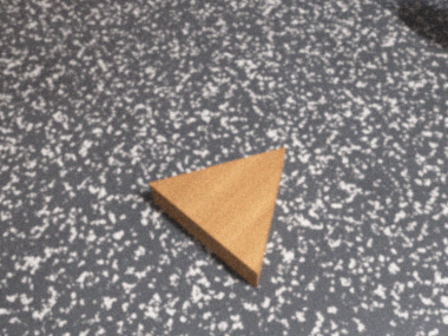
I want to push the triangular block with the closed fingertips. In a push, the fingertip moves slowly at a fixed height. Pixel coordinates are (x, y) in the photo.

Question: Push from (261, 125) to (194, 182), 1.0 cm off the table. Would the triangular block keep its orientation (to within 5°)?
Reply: No.
